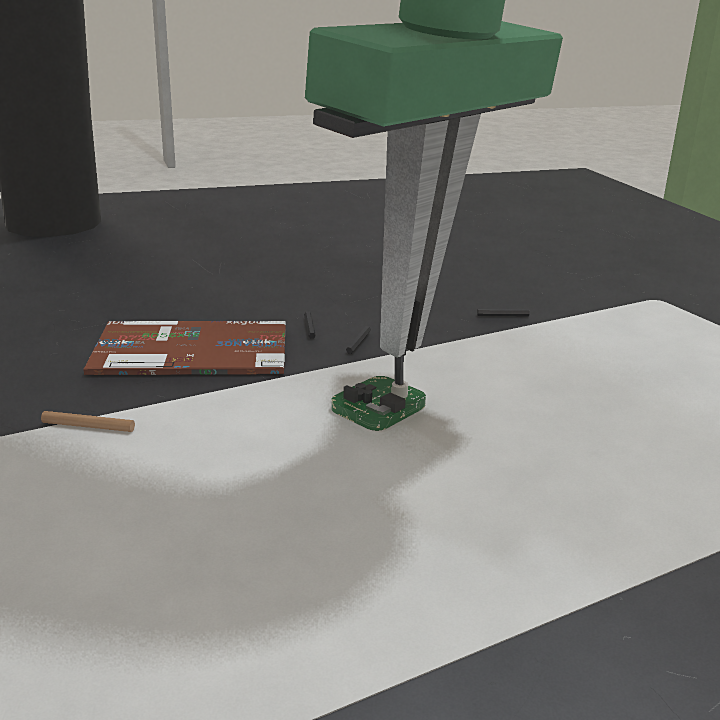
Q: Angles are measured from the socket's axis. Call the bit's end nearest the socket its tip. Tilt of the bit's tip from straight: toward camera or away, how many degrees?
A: Away, 8°

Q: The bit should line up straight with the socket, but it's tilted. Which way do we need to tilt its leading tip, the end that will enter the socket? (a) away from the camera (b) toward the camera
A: b

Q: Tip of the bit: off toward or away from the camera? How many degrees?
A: Away, 8°
